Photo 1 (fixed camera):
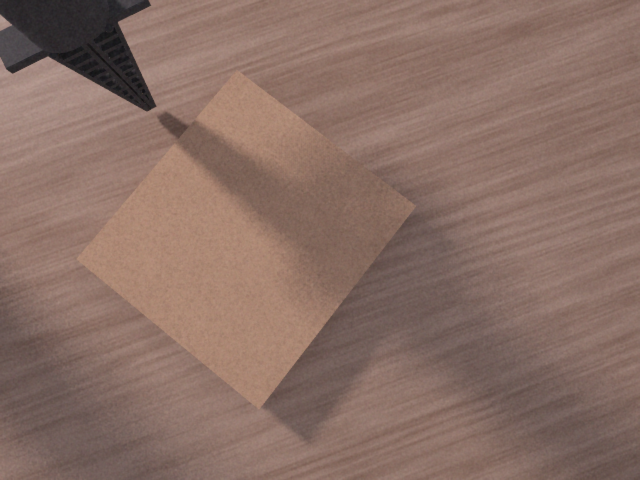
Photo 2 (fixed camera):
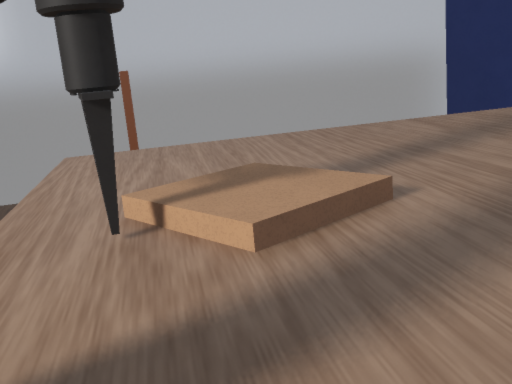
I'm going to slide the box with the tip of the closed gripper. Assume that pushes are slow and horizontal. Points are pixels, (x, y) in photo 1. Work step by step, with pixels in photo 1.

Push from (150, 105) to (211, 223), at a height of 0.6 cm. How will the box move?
Center of mass: (249, 234)
Looking along the push, its line passes 2.4 cm right of the center of mass.
Pushing on the right turns it counterclockwise.
Answer: It slides, and turns counterclockwise by about 10° (seen from above).
